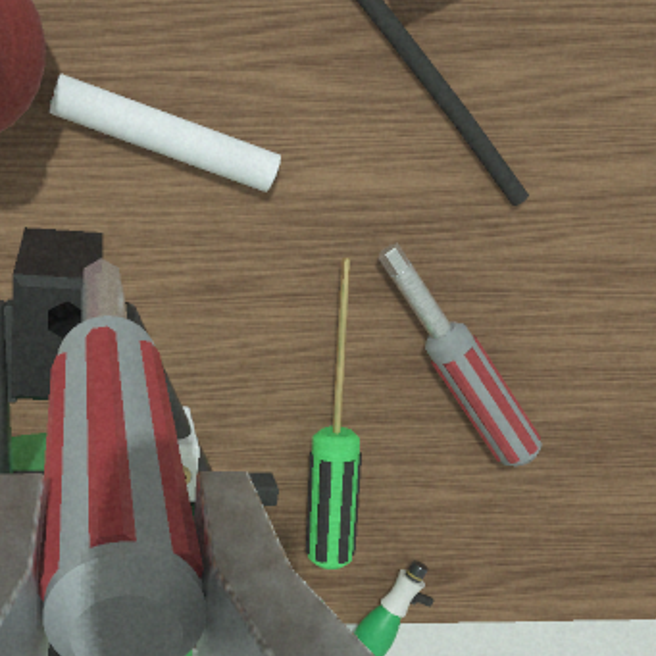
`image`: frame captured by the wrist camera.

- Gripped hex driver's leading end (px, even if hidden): (101, 277)
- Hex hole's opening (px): (66, 320)
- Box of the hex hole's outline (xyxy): [47, 302, 85, 339]
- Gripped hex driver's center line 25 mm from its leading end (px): (104, 319)
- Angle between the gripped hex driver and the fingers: 2°
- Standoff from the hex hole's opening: 0.2 mm
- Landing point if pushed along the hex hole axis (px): (101, 276)
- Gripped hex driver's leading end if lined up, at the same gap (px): (66, 321)
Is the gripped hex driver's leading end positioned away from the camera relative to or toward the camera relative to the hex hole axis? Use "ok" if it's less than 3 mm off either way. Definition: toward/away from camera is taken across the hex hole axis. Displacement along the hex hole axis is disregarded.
Toward
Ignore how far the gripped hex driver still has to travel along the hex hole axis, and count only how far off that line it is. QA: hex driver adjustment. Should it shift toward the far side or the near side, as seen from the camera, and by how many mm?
Far side, 10.9 mm
